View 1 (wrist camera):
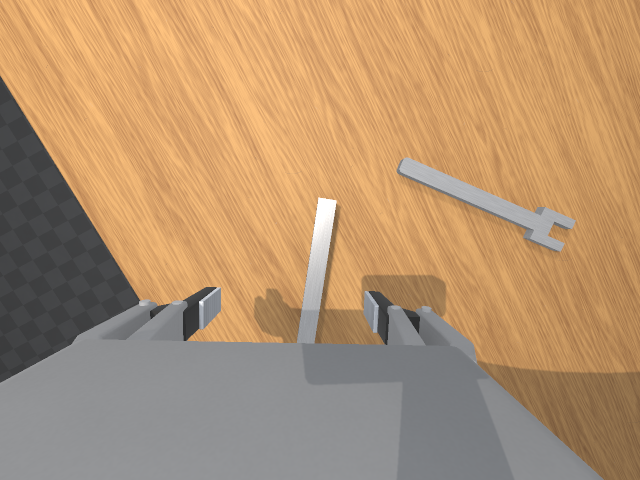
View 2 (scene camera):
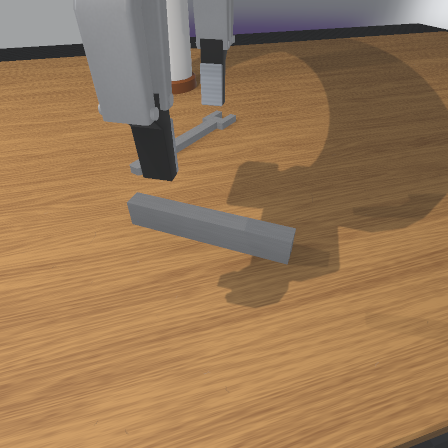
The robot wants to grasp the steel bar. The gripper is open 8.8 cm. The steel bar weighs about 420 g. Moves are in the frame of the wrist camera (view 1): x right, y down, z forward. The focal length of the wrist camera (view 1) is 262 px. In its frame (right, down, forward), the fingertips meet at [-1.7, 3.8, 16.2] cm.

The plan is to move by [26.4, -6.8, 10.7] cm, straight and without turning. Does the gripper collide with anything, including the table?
Yes.

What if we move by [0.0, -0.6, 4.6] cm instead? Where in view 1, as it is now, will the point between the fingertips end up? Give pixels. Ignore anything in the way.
[299, 279]

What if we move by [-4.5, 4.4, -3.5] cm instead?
[192, 408]
